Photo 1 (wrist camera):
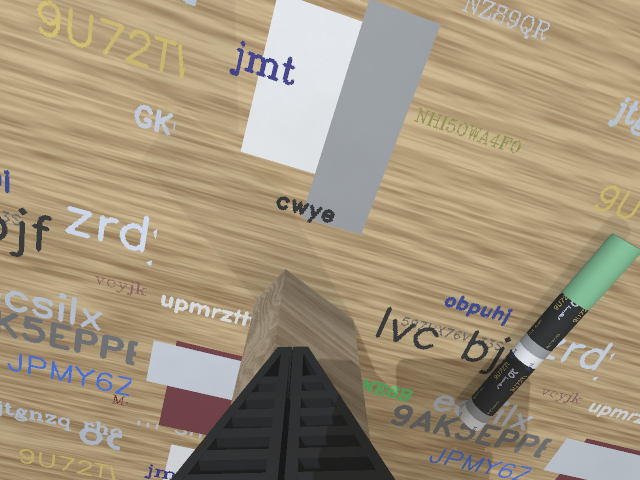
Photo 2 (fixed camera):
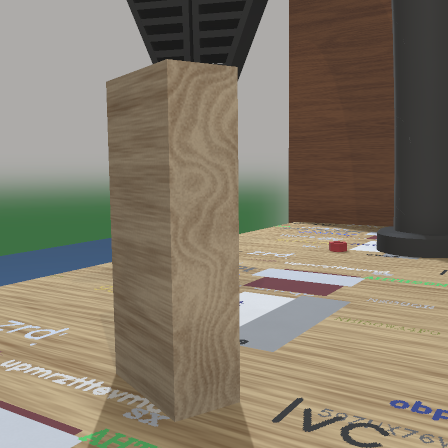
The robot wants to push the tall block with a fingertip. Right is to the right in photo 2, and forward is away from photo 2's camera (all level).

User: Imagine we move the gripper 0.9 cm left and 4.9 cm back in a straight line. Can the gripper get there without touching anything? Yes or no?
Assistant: No
